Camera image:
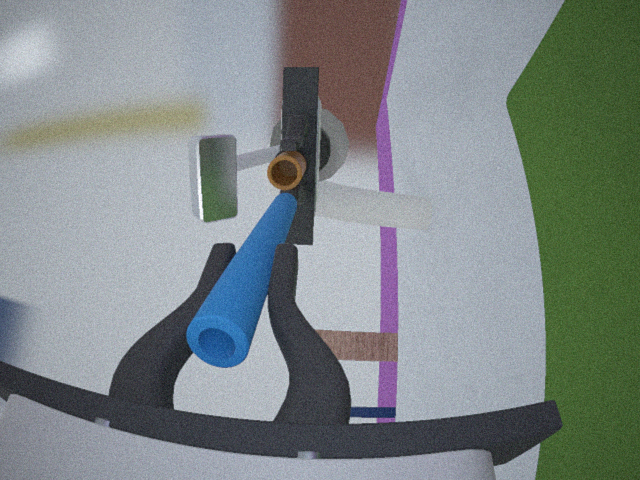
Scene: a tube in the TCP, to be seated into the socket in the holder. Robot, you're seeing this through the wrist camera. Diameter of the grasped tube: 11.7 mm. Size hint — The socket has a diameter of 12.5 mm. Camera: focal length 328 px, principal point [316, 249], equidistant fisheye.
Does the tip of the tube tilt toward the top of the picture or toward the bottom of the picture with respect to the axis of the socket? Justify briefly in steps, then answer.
Tip at [285, 204]
50 mm back along its center line: [268, 237]
If it were straight, that would be at [266, 242]
The difference has a component of 5.1 px toward the top of the picture
At about 2.79 px/mm, that's 5.1 / 2.79 = 1.8 mm
Its rear end leans asin(1.8 / 50) = 2° that way, so its tip points toward the bottom of the picture
Answer: down
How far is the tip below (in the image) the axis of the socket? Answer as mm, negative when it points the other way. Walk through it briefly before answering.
Tip at [285, 204], socket at [284, 173]
Gap along the axis ≈ 1.1 mm
Pushed straight in, it lands at [285, 204]
Its miss has a component of 31.0 px toward the bottom of the picture
Scale that way ≈ 2.04 px/mm
Offset = 31.0 / 2.04 = 15.2 mm
Answer: 15.2
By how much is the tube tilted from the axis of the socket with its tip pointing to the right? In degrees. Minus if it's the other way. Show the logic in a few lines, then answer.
Tip at [285, 204]
50 mm back along its center line: [268, 237]
If it were straight, that would be at [266, 242]
The difference has a component of 2.3 px to the right
At about 2.92 px/mm, that's 2.3 / 2.92 = 0.8 mm
Its rear end leans asin(0.8 / 50) = 1° that way, so its tip points to the left
Answer: -1
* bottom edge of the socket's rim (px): [284, 186]
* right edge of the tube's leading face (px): [297, 204]
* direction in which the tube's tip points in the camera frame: [0.02, -0.35, 0.94]
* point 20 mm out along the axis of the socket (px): [277, 181]
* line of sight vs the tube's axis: 14°
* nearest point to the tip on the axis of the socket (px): [284, 173]
